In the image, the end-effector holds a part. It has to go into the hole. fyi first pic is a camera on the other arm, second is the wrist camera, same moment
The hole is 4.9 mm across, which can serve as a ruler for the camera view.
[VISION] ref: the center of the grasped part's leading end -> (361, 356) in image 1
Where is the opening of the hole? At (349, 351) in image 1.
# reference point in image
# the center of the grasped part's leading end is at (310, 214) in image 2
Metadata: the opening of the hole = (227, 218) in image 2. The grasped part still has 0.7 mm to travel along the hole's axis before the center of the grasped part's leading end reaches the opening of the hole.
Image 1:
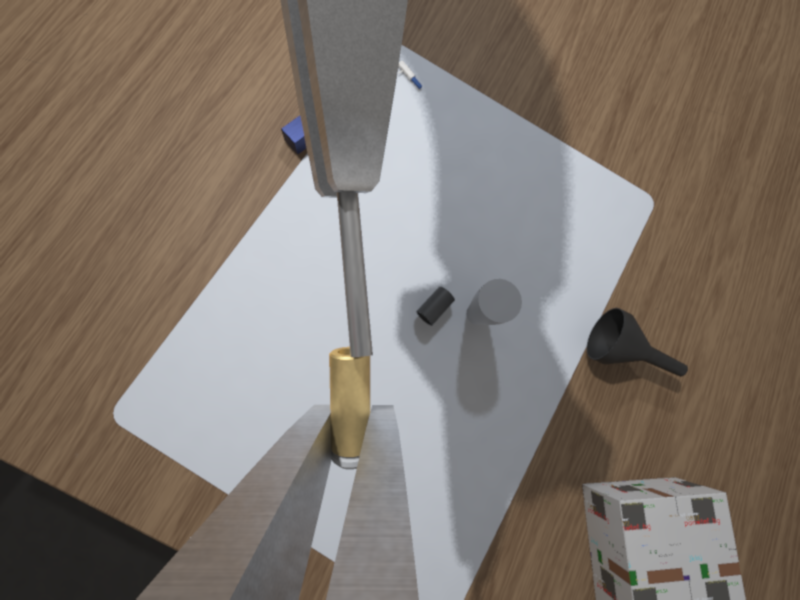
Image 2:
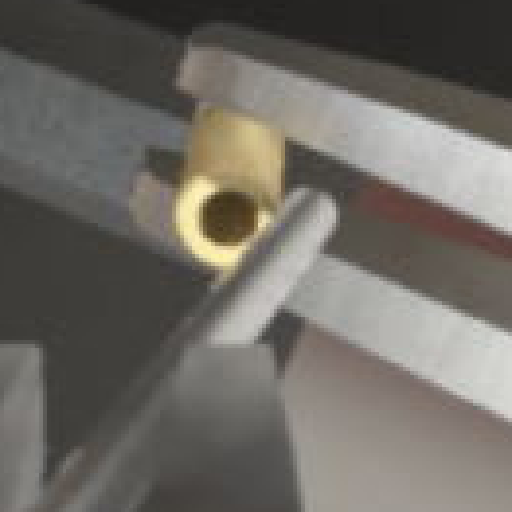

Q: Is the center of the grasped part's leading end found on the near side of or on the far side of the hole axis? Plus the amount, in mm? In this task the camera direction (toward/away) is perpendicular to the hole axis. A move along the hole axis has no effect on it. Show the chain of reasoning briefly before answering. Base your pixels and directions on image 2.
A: Image 2: tip at (310, 214), hole at (227, 218)
Image 1: tip at (361, 356), hole at (349, 351)
Let g be the gap along the axis, d the offset away from image 2's camera, and s the offset to the right in image 2
s ≈ 6.3 mm
In image 2 it looks -1.0 mm out along the axis: 0.36 g + 0.93 d - 0.07 s = -1.0
In image 1 it looks -1.0 mm out along the axis: 0.96 g - 0.06 d - 0.27 s = -1.0
Solving: g = 0.7 mm, d = -0.9 mm
So: 0.9 mm to the near side

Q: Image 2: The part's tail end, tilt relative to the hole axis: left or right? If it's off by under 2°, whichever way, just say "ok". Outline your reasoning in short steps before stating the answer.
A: Tip at (310, 214)
30 mm back along its center line: (174, 389)
If it were straight, that would be at (315, 399)
The difference has a component of 142.4 px left
At about 17.15 px/mm, that's 142.4 / 17.15 = 8.3 mm
Its tail end leans asin(8.3 / 30) = 16° that way, so its tip points right
So: left

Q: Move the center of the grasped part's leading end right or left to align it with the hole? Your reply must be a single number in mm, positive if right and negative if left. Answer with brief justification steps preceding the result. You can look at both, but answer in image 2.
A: Tip at (310, 214), hole at (227, 218)
Gap along the axis ≈ 0.7 mm
Pushed straight in, it lands at (309, 210)
Its miss has a component of 81.7 px right
Scale that way ≈ 12.94 px/mm
Offset = 81.7 / 12.94 = 6.3 mm
So: -6.3

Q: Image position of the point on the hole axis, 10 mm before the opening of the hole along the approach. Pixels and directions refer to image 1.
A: (349, 302)

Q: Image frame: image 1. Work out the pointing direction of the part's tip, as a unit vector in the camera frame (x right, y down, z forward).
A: [0.10, 0.99, -0.11]

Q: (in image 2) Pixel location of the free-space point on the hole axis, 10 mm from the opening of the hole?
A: (222, 269)

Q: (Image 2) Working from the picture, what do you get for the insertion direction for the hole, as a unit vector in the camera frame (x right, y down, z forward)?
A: [0.00, -0.16, 0.99]

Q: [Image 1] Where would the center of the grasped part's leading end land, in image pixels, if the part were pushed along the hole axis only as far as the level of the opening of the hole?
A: (361, 360)

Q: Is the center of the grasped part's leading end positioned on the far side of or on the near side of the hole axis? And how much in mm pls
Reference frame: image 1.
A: 5.9 mm to the near side
